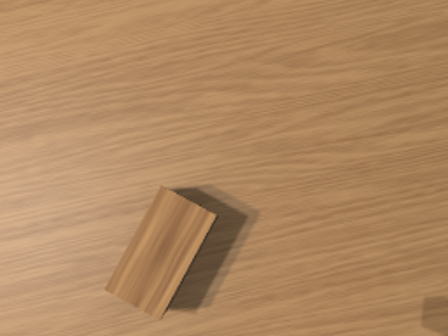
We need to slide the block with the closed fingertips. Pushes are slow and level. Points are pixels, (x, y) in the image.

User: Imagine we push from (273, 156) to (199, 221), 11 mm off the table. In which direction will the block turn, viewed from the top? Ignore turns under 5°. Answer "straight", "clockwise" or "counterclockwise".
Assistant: straight
